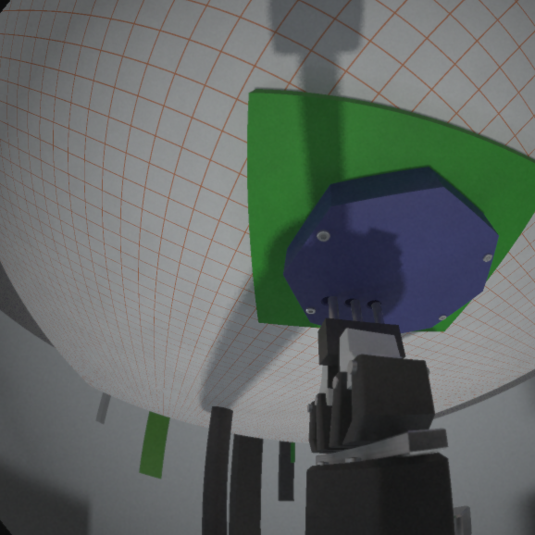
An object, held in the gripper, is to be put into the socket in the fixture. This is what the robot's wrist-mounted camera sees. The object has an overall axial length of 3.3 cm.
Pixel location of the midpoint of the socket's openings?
(351, 303)

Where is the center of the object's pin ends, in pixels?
(355, 301)

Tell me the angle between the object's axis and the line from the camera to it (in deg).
55.5 degrees

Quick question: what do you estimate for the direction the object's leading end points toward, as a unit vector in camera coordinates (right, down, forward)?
[-0.07, -0.73, 0.68]

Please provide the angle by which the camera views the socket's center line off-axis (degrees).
54.1 degrees

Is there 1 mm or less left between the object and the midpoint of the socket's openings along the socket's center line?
Yes

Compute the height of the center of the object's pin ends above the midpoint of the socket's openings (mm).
0.8 mm

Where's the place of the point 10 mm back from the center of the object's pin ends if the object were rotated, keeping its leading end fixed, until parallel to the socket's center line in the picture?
(356, 318)

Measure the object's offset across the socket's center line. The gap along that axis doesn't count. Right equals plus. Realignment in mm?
-1.9 mm

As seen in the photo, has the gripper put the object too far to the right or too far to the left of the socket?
It has put it too far to the right.

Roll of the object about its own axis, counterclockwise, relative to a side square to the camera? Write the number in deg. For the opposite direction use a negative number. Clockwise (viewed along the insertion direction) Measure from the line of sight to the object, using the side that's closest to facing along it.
-26.5

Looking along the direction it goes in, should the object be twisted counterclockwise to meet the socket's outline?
Yes.

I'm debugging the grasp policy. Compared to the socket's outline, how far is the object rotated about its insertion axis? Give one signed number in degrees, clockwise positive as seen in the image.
8.8°

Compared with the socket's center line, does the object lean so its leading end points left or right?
Left

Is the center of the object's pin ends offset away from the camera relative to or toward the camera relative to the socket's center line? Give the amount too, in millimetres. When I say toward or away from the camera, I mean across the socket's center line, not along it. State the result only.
Toward, 2.0 mm

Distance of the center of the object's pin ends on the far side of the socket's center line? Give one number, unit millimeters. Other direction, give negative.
-2.0
